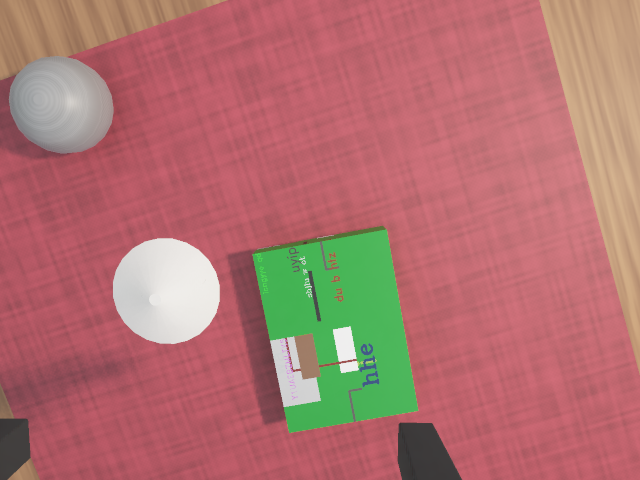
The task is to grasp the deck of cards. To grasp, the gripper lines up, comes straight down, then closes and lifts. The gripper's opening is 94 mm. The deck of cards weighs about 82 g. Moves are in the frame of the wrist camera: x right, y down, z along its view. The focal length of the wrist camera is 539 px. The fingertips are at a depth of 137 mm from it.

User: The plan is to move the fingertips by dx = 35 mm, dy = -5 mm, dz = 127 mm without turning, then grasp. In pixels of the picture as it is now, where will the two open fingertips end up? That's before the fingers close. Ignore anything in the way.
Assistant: (239, 333) and (431, 335)

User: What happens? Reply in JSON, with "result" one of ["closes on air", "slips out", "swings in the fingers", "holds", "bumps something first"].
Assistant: {"result": "holds"}
